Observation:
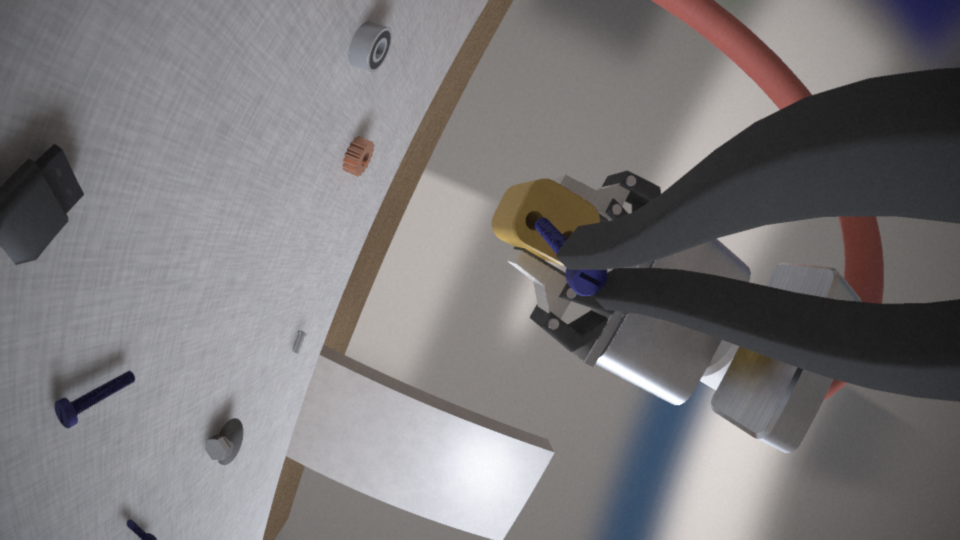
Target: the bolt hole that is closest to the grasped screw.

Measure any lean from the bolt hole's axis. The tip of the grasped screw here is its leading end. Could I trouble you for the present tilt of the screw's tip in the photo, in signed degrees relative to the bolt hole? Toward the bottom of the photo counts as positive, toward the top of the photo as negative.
-18°

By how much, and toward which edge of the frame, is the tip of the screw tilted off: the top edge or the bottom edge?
18° toward the top edge

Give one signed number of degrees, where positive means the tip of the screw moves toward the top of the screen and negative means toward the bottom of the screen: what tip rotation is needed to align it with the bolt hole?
-18

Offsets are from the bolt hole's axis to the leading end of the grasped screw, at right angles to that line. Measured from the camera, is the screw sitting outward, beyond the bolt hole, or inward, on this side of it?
Outward

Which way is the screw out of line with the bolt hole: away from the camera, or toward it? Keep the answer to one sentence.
It is out of line away from the camera.

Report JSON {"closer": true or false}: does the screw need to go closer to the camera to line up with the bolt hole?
{"closer": true}

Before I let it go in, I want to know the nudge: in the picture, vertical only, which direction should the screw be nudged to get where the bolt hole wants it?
Up
